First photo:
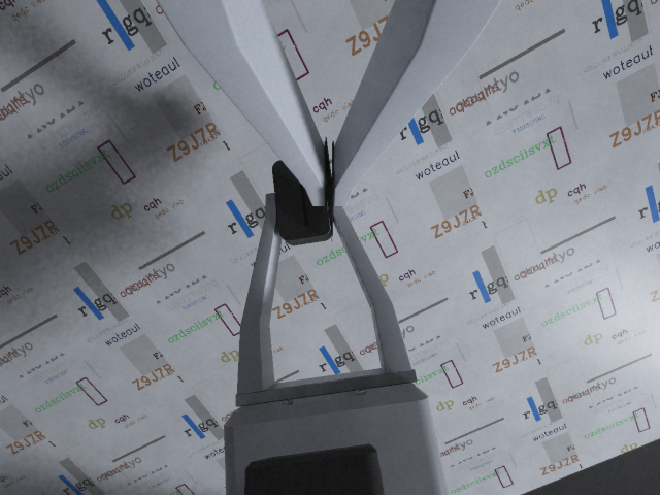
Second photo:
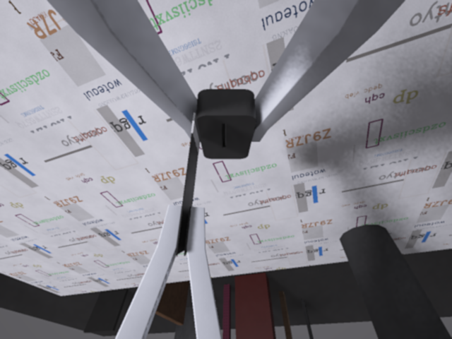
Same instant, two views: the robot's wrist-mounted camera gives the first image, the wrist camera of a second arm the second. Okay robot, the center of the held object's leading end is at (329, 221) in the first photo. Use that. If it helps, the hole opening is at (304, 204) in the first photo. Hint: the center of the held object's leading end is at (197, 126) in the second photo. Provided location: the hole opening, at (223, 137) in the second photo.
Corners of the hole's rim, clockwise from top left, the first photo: (299, 184), (302, 183), (308, 225), (305, 225)
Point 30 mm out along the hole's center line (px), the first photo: (295, 184)
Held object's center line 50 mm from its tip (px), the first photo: (329, 177)
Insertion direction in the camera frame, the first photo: [0.06, 0.18, 0.98]
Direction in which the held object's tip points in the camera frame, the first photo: [0.00, 0.28, 0.96]
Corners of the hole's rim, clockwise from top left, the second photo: (221, 124), (225, 124), (225, 147), (222, 147)
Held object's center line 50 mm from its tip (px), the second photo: (185, 228)
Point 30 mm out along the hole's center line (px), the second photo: (223, 187)
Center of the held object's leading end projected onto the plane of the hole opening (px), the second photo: (197, 124)
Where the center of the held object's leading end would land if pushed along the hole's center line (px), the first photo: (329, 221)
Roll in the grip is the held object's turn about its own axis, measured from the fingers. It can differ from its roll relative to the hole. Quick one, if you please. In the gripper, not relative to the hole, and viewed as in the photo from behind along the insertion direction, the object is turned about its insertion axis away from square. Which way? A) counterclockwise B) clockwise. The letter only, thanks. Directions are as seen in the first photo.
A
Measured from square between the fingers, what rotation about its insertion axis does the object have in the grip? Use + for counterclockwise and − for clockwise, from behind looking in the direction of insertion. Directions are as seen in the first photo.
7°
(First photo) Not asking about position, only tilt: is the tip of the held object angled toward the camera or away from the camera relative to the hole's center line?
Toward
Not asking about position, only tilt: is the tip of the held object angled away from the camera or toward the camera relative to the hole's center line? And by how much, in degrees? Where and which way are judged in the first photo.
Toward, 4°
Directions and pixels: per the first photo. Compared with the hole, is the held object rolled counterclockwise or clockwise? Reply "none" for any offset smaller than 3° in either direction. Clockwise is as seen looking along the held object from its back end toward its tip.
none
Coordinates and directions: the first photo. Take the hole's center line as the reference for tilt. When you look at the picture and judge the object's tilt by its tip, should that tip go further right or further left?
The tip should go further right.
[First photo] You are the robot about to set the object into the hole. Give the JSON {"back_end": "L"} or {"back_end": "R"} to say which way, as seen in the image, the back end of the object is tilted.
{"back_end": "R"}
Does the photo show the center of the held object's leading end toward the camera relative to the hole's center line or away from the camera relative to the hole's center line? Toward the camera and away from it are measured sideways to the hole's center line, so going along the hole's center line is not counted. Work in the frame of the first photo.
Toward
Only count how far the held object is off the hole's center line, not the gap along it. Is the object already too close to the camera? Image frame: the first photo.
Yes
